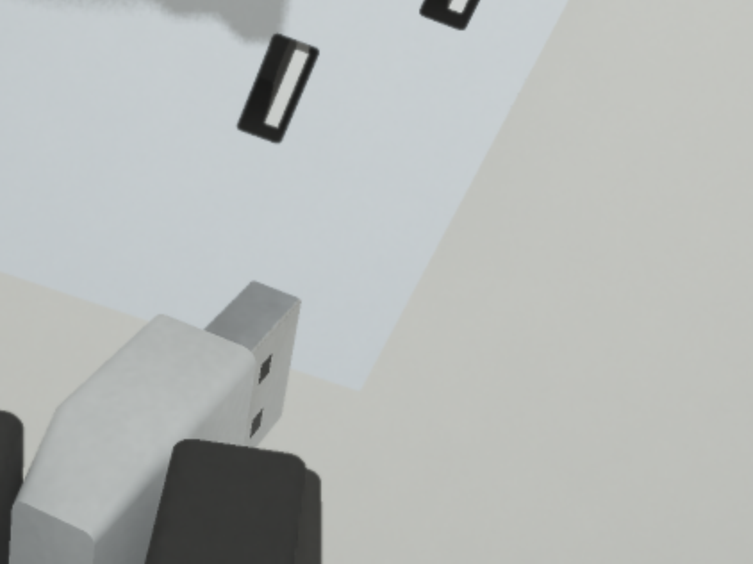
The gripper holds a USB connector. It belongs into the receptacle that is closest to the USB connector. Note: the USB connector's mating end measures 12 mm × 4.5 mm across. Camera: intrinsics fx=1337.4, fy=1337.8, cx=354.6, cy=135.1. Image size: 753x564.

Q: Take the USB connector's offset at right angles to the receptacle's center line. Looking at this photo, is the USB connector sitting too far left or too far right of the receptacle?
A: It's sitting too far right.
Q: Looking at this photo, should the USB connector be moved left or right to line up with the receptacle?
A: It should be moved left.
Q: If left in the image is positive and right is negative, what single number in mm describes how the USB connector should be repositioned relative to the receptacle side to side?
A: +3.8 mm
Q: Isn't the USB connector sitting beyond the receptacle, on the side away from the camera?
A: Yes
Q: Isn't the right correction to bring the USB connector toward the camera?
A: Yes
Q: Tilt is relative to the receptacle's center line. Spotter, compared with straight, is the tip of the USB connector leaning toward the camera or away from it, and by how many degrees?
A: Away from the camera, 4°
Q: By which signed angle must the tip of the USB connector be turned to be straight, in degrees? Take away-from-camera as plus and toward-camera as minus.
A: -4°
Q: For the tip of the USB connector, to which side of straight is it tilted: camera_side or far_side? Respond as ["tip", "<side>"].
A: ["tip", "far_side"]
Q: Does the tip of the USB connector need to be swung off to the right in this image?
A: No.
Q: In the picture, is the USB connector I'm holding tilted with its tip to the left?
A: No
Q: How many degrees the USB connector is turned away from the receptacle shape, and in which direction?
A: 13° counterclockwise
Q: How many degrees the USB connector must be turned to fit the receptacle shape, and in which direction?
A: 13° clockwise
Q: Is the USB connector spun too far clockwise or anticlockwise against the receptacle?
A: anticlockwise
